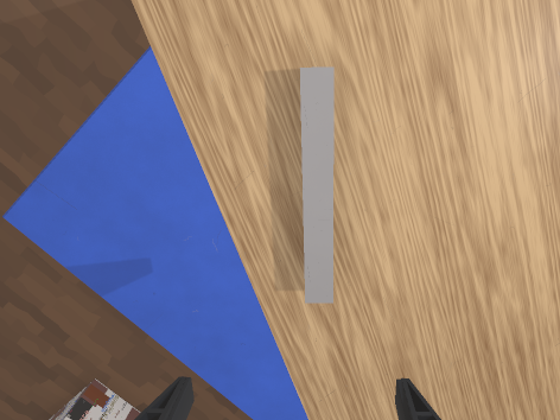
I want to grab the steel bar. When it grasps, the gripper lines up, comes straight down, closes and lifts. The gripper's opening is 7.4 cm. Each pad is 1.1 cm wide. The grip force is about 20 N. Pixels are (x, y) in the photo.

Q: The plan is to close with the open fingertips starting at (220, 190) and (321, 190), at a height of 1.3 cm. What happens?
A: A finger hits the steel bar on the way in.
